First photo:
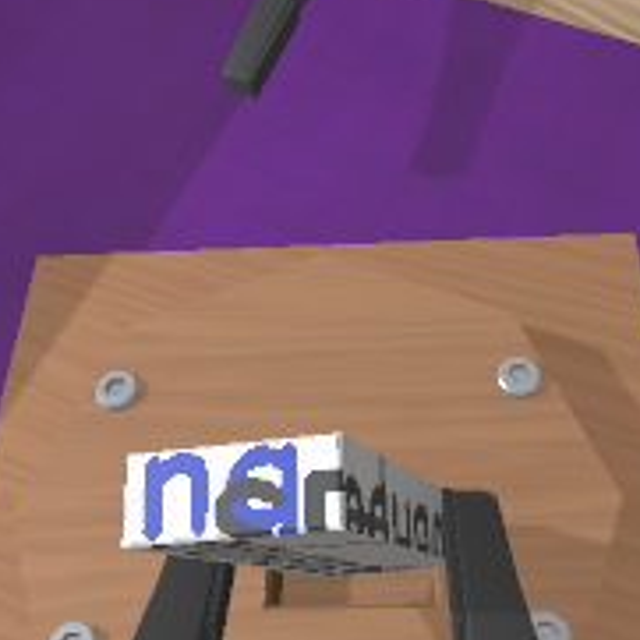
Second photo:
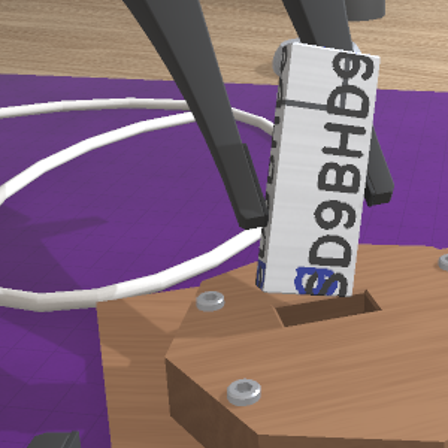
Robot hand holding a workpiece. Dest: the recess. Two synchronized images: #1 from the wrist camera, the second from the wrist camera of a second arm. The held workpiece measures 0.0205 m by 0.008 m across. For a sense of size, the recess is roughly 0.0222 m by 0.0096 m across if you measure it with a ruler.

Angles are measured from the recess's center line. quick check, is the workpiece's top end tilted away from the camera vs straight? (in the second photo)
yes
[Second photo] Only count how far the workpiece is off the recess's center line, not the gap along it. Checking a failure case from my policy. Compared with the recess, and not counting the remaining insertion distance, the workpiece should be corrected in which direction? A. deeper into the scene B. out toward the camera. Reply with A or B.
A
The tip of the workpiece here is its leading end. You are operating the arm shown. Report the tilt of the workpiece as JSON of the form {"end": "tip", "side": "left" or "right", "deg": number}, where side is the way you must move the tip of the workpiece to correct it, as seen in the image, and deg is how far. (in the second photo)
{"end": "tip", "side": "right", "deg": 8}
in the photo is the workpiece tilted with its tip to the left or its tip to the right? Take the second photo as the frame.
left
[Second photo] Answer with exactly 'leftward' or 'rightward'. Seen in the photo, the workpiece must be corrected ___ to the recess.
rightward
